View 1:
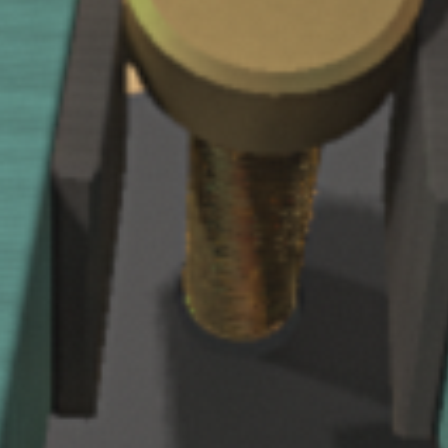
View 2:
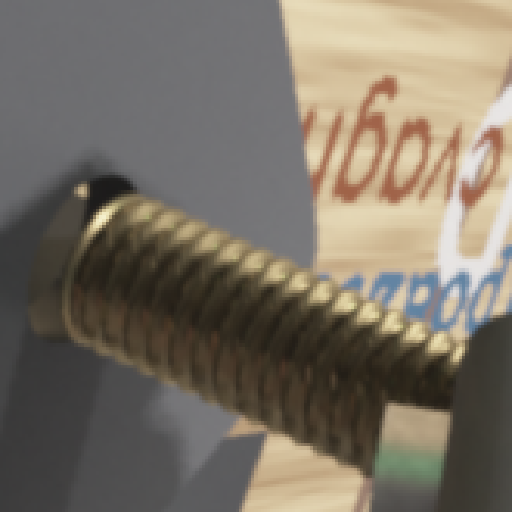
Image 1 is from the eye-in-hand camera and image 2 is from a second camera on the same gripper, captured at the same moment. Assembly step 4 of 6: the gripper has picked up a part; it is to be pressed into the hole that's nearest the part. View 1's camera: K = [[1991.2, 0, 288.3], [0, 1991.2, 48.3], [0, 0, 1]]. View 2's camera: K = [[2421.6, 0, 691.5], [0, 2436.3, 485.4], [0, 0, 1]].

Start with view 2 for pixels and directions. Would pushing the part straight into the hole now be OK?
Yes. It's lined up and straight, so guide it straight in.
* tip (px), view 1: [240, 289]
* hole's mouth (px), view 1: [239, 297]
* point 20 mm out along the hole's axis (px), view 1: [251, 175]
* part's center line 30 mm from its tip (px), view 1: [261, 85]
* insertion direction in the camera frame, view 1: [-0.06, 0.48, 0.88]
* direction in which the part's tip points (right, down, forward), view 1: [-0.06, 0.49, 0.87]
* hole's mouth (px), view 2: [86, 259]
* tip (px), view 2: [106, 266]
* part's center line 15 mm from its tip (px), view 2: [365, 385]
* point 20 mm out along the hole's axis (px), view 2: [433, 420]
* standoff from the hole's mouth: 1.0 mm
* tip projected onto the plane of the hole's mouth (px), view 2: [89, 258]
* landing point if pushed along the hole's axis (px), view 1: [239, 295]
